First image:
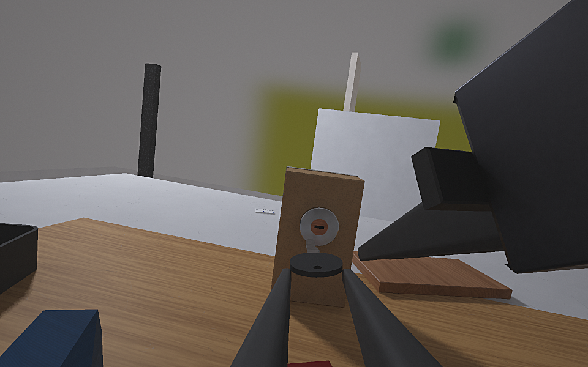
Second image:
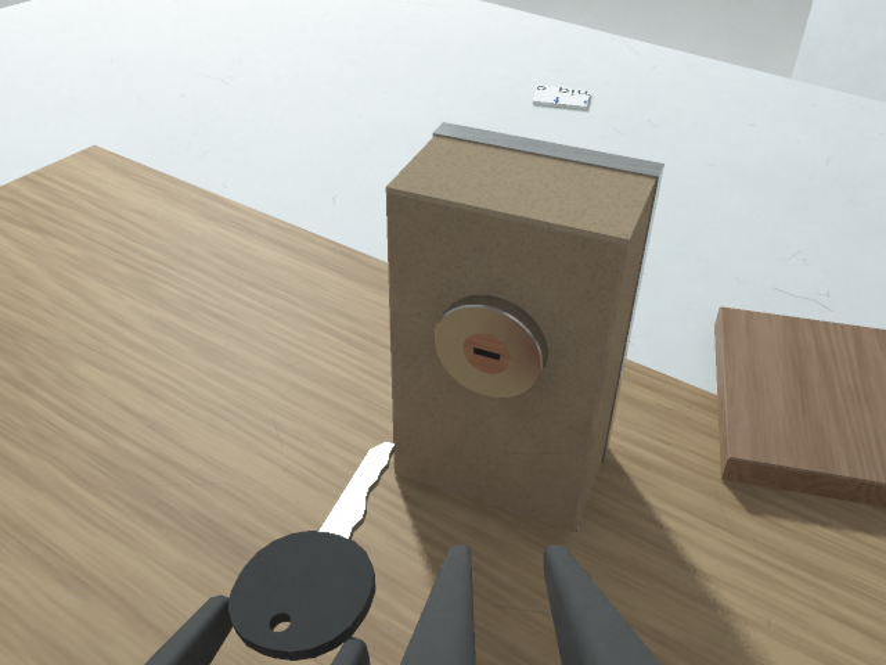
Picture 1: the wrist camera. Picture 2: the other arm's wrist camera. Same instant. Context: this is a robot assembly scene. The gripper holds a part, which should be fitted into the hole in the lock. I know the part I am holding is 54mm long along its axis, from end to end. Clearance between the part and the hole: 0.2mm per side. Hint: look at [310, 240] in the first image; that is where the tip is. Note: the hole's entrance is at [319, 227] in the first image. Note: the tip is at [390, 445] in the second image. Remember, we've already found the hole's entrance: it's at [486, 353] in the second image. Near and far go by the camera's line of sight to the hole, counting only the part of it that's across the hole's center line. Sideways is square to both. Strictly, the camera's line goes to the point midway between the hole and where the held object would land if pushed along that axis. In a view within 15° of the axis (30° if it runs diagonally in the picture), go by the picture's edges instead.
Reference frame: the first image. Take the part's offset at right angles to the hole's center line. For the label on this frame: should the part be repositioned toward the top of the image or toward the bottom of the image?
Bottom
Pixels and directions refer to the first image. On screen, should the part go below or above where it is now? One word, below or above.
below
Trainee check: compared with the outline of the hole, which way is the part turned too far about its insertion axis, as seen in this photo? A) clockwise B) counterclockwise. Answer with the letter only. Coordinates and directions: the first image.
B
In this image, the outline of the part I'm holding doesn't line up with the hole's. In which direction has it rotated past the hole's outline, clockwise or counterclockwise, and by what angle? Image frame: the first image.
Counterclockwise, 8°.
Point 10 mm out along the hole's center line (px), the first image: [320, 230]
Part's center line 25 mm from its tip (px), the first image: [313, 253]
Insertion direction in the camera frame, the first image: [0.01, -0.13, 0.99]
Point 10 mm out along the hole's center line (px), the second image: [473, 377]
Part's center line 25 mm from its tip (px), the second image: [340, 529]
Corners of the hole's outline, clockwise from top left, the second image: [473, 347], [500, 354], [499, 360], [473, 353]
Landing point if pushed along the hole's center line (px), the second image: [455, 342]
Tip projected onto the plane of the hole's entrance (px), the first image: [308, 224]
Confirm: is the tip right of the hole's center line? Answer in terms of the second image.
No
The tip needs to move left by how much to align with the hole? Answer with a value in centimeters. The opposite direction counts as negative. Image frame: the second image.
-0.8
